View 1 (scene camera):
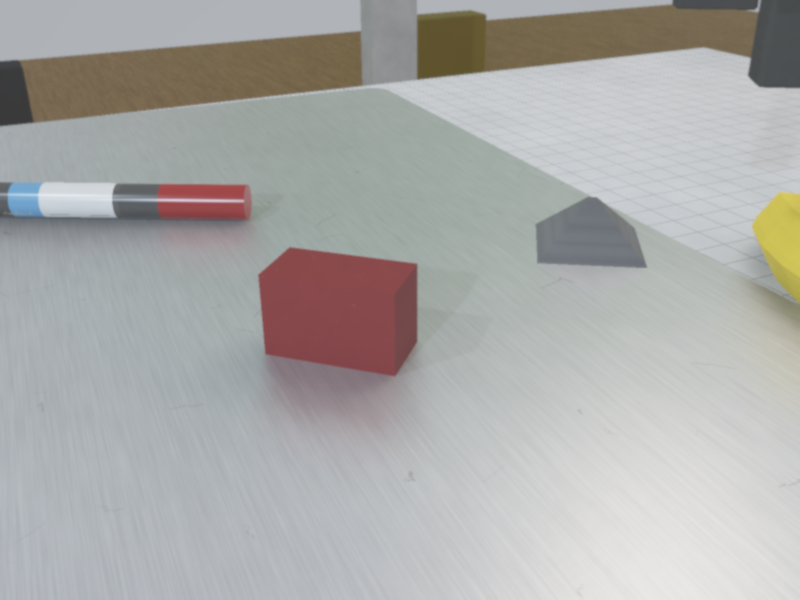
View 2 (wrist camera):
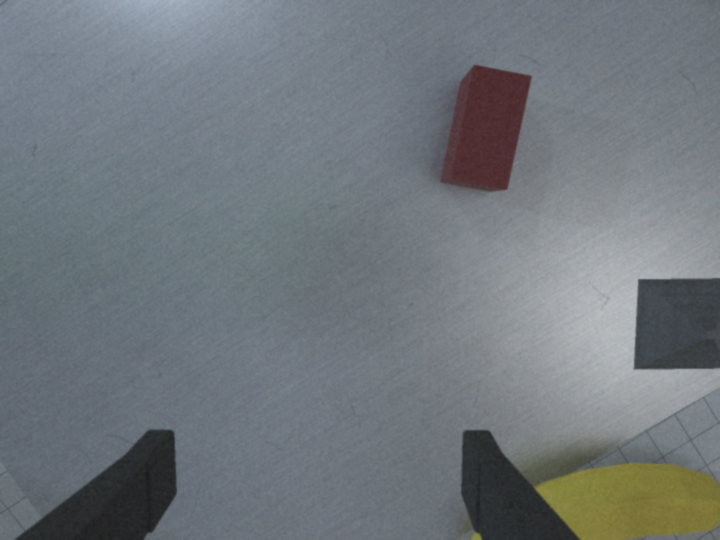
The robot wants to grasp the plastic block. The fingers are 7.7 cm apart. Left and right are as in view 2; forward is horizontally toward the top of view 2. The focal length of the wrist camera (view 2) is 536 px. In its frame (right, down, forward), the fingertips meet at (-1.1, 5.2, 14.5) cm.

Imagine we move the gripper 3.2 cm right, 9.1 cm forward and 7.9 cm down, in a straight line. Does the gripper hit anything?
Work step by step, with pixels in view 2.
Path of the gripper's tip: (319, 462) to (413, 149)
Height above the table: 11.5 cm to 3.6 cm
Nothing is in the way.
Answer: No.
